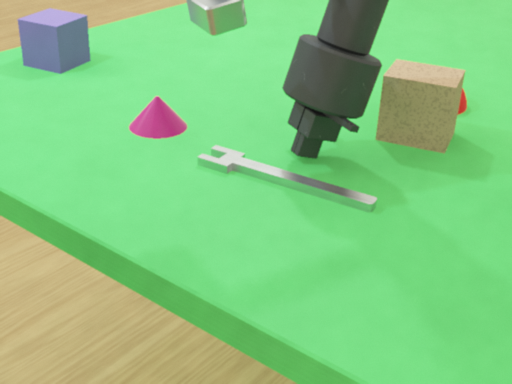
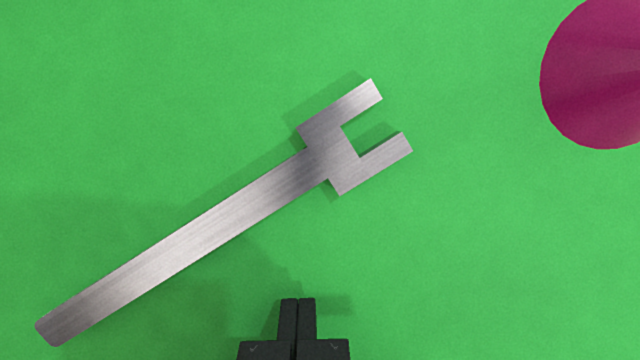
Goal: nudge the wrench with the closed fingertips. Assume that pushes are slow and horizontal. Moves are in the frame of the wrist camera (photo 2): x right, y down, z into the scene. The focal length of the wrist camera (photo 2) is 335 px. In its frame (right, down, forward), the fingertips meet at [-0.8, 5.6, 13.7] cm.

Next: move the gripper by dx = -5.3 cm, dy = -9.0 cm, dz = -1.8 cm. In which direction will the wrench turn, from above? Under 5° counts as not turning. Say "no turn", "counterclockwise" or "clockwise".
counterclockwise

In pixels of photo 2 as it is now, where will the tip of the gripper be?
[149, 82]

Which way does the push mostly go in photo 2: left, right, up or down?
up

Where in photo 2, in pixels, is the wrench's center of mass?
[225, 219]
